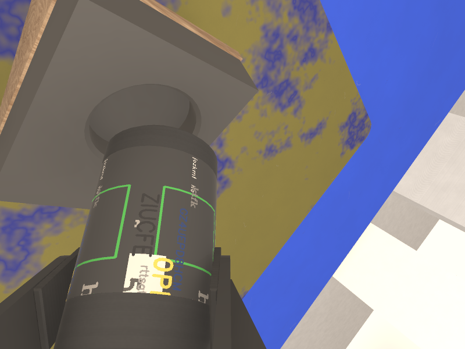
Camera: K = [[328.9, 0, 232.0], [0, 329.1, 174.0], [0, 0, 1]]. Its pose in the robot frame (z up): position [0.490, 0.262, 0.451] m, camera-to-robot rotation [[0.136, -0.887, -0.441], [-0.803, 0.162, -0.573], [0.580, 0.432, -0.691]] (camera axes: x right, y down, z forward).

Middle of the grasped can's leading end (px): (163,158)
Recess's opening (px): (146,131)
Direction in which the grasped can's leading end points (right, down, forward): [0.00, -0.84, 0.54]
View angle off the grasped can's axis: 55.1 degrees
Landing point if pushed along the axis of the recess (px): (154,129)
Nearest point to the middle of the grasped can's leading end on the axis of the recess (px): (155,160)
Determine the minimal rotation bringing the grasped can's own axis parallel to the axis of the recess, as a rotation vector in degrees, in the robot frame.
[17, 10, 6]
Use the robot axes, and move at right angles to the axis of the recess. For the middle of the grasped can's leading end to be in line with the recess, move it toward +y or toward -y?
+y
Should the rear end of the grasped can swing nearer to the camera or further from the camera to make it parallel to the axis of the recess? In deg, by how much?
Nearer, 2.0 degrees
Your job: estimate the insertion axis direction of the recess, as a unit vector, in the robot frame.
[0.40, -0.15, -0.90]
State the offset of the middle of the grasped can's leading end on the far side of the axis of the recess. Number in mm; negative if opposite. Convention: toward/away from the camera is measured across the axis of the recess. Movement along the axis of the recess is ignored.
-0.2
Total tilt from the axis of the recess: 20.4 degrees
